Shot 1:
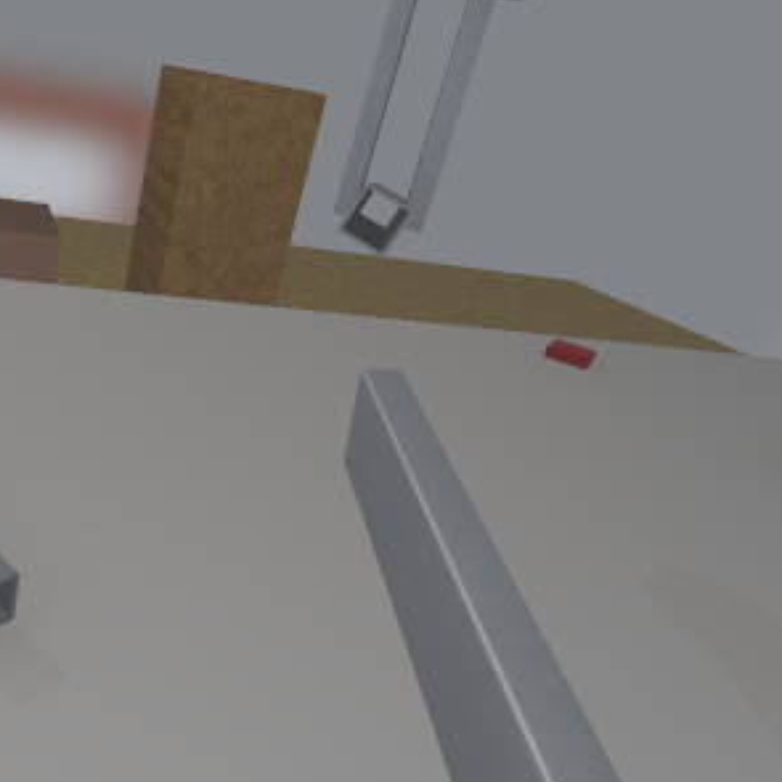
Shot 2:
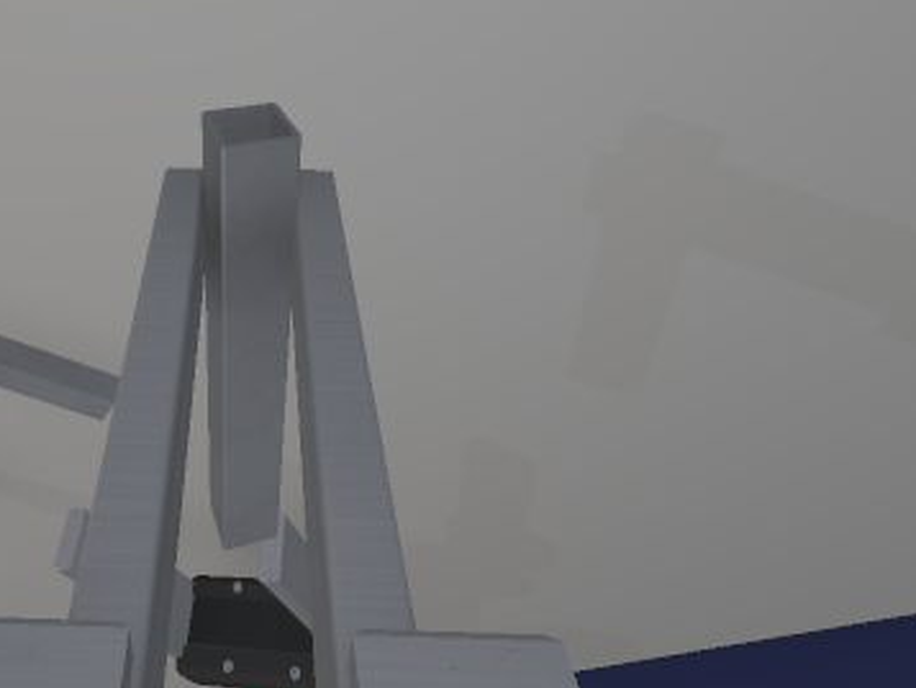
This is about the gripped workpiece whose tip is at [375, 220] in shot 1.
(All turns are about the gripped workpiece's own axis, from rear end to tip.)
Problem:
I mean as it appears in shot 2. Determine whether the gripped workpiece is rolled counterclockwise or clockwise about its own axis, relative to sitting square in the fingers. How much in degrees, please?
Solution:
counterclockwise, 18°

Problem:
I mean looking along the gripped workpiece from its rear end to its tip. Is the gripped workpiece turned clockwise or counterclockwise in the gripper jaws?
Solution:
counterclockwise

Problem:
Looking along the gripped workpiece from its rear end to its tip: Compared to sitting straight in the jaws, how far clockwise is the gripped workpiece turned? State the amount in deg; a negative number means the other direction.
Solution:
-18

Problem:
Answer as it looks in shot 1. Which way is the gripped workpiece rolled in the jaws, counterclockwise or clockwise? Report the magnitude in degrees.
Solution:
clockwise, 18°
